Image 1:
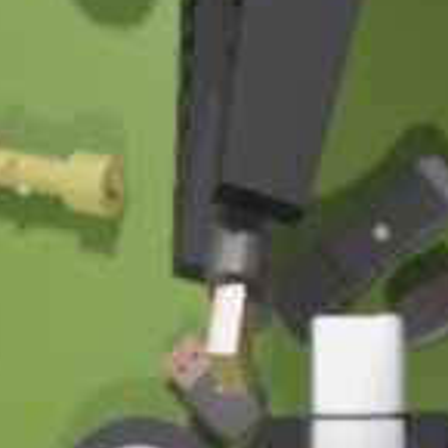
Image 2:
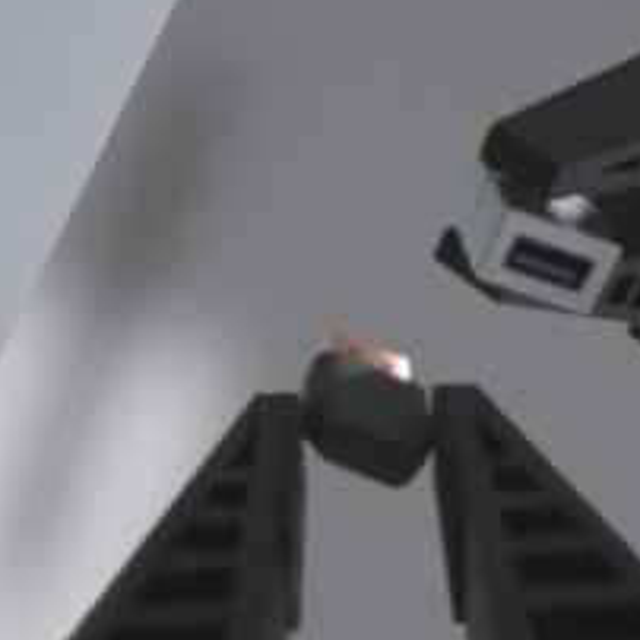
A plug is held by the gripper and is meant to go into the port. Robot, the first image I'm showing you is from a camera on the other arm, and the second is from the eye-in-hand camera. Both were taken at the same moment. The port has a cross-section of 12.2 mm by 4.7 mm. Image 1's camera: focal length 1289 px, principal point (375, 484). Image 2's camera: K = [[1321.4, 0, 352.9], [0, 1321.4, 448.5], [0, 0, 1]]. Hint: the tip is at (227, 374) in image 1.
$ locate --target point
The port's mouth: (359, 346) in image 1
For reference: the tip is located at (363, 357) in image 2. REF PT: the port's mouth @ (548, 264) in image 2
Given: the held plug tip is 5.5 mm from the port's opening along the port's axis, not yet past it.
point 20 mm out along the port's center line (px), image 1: (358, 212)
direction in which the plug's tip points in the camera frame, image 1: [-0.08, 0.90, -0.42]
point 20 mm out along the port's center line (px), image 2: (581, 329)
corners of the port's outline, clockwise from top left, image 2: (518, 236), (593, 263), (578, 290), (504, 265)
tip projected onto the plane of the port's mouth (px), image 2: (360, 339)
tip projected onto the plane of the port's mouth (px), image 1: (226, 408)
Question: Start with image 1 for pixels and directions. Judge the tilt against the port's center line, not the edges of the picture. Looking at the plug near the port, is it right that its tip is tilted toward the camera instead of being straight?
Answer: Yes
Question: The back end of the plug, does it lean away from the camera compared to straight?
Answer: Yes
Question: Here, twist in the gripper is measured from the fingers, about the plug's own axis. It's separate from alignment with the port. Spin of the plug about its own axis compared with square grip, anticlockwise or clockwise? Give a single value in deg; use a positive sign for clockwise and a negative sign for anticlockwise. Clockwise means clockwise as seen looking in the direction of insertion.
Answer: 27
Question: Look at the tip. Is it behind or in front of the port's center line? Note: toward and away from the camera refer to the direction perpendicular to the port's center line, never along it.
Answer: behind
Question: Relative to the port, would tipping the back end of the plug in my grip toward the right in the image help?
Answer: No
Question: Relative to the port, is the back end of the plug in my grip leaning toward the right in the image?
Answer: Yes
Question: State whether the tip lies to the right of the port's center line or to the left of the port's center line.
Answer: left
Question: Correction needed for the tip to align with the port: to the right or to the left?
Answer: right
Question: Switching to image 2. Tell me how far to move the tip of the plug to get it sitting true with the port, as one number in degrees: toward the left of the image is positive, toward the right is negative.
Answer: 2°
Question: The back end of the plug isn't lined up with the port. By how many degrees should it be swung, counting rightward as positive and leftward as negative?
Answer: +2°
